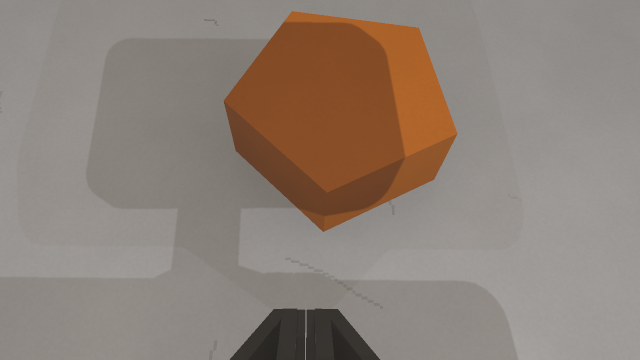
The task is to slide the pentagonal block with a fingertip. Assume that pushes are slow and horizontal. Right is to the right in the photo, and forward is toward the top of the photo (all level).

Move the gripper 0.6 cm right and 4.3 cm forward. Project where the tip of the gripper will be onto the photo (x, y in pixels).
[335, 146]

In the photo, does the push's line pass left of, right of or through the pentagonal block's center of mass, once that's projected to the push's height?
Through it

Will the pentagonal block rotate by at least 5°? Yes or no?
No
